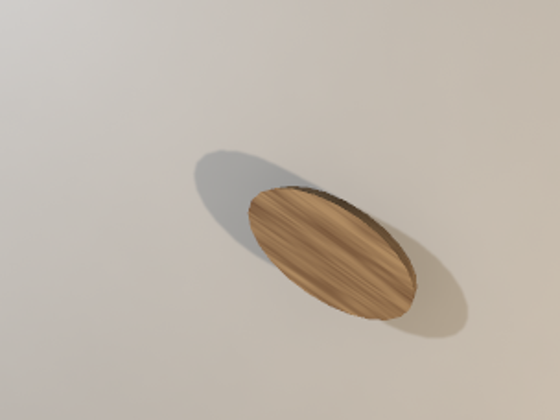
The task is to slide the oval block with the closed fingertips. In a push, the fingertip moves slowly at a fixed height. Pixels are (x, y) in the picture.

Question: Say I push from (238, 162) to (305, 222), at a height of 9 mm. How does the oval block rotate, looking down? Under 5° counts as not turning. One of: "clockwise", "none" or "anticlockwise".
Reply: none
